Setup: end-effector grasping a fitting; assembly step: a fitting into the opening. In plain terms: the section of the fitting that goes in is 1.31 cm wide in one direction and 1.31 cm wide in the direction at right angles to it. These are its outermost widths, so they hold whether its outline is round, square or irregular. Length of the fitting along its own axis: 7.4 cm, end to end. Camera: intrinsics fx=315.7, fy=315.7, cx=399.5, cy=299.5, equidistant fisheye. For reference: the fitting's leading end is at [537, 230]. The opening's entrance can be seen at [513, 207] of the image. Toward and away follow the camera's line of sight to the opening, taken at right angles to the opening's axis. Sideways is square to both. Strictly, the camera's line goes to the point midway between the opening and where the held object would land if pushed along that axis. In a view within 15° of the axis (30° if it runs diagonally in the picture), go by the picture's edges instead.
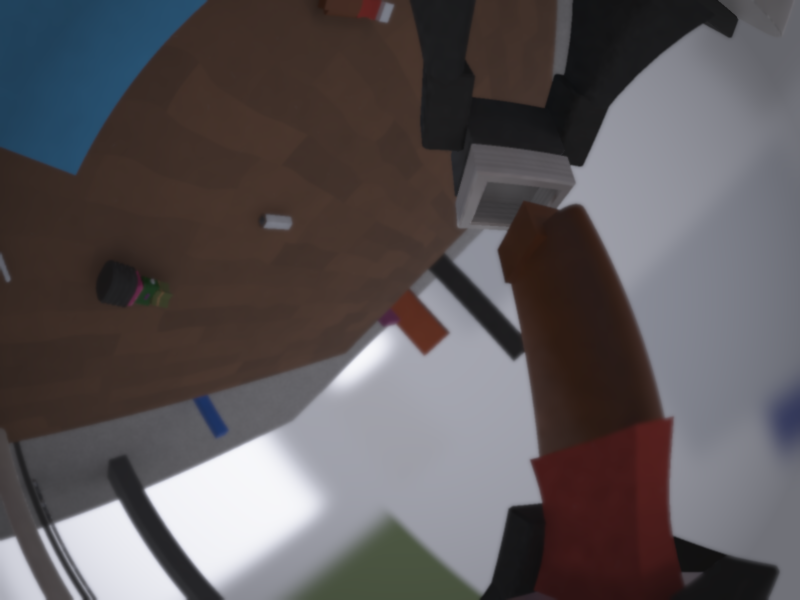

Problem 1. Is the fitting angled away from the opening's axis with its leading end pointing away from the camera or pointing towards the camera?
away
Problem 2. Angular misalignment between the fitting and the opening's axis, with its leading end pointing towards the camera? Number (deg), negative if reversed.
-15.7
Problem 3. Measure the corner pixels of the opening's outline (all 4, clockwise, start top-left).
[487, 183], [559, 191], [532, 227], [471, 223]
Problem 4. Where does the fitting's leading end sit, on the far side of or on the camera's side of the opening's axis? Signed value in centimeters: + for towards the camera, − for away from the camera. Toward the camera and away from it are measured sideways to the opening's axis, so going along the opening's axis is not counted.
-0.20
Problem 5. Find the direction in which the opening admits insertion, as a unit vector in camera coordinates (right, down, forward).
[0.01, -0.96, 0.29]
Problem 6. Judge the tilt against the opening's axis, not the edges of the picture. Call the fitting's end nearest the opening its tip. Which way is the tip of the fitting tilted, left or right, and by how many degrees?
Left, 7.2 degrees
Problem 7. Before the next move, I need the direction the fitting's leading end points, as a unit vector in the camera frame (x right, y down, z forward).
[0.01, -0.83, 0.56]
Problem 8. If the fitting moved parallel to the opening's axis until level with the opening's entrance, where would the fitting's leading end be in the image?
[533, 209]
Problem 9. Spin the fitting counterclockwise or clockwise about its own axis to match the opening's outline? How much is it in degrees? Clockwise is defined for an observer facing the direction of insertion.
8.2° counterclockwise
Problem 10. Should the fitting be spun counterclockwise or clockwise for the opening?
Counterclockwise
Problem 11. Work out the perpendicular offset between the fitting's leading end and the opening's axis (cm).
0.45
